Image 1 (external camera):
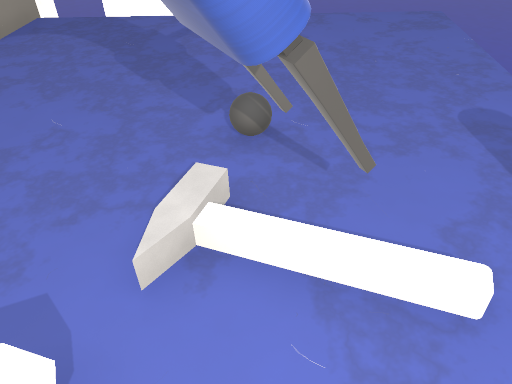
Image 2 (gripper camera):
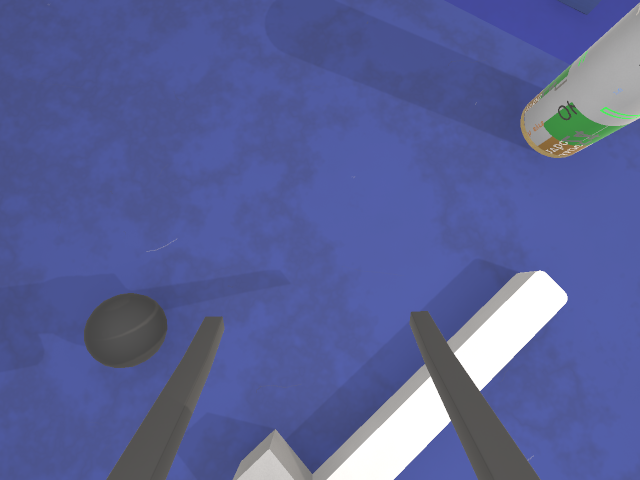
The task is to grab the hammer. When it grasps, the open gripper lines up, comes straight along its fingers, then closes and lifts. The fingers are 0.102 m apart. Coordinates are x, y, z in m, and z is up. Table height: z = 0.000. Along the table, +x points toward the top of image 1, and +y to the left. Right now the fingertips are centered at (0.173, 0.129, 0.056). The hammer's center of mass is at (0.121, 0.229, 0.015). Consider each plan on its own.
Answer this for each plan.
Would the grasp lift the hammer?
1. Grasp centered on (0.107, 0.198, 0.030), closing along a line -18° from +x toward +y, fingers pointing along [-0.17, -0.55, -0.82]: No
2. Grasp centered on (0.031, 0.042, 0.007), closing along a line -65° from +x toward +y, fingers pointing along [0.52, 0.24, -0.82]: No
